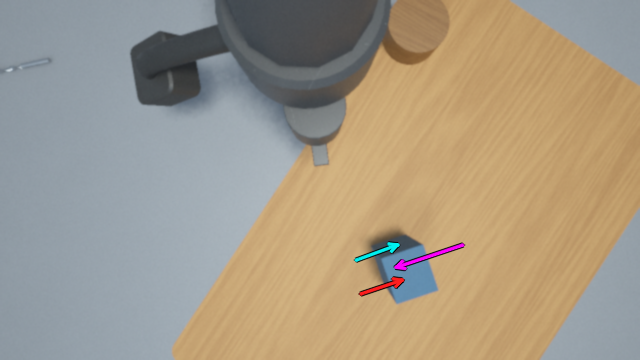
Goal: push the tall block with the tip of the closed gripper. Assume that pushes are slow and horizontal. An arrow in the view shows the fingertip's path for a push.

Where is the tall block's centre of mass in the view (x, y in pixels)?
[401, 266]
